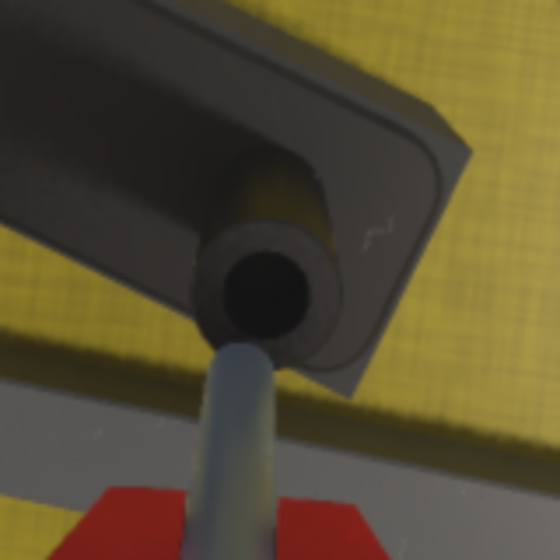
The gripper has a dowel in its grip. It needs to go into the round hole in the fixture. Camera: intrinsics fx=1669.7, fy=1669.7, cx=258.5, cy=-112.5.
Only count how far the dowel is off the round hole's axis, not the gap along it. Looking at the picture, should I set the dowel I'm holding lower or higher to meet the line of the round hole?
higher
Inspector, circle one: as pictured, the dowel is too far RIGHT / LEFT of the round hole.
Left
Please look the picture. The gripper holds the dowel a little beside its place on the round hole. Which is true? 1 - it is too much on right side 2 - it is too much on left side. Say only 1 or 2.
2
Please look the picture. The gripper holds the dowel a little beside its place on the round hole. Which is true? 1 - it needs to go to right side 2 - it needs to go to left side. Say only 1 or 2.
1
